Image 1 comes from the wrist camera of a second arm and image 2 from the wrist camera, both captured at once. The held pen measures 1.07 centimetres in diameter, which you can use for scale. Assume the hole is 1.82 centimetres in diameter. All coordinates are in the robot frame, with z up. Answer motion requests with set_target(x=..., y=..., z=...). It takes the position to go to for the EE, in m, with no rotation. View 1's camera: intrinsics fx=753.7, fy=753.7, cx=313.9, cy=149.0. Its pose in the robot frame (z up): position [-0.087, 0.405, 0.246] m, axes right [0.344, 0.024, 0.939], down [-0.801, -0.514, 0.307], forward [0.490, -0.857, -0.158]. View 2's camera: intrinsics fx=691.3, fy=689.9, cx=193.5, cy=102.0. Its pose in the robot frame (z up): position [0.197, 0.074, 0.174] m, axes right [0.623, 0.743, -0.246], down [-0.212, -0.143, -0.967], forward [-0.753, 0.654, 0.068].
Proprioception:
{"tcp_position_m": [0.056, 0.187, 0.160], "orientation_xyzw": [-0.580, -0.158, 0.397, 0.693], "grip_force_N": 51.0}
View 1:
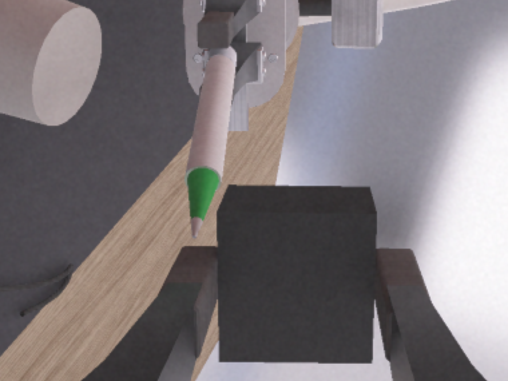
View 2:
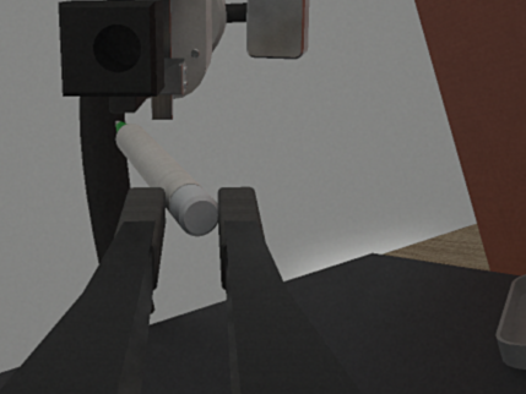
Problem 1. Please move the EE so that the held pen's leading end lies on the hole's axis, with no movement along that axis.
set_target(x=0.066, y=0.188, z=0.186)
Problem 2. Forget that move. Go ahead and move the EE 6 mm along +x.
set_target(x=0.062, y=0.187, z=0.160)
